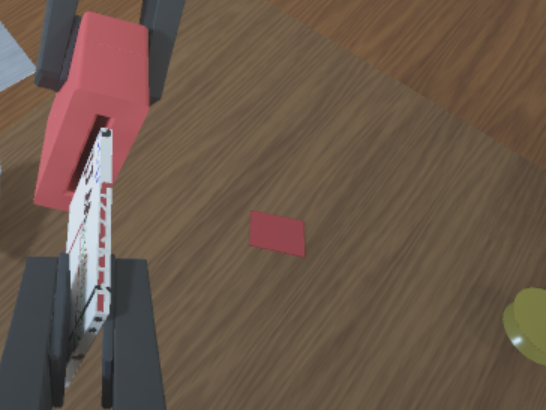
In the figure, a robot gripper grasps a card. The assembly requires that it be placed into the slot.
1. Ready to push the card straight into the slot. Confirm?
No. Move the card 1 mm left and 3 mm away from the camera. Then guide it straight in.
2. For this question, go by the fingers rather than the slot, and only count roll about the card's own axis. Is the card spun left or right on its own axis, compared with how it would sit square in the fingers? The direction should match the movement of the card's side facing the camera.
right
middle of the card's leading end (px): x=90, y=168
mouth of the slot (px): x=87, y=158
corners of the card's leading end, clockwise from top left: x=101, y=126, x=112, y=128, x=80, y=206, x=70, y=204
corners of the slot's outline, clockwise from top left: x=97, y=116, x=111, y=120, x=78, y=196, x=65, y=193
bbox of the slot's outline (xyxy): [65, 116, 111, 196]
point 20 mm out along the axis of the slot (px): x=78, y=253
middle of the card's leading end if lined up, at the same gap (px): x=85, y=179
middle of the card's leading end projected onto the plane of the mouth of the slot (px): x=91, y=148
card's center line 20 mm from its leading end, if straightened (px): x=81, y=270
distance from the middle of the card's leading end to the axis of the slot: 3 mm
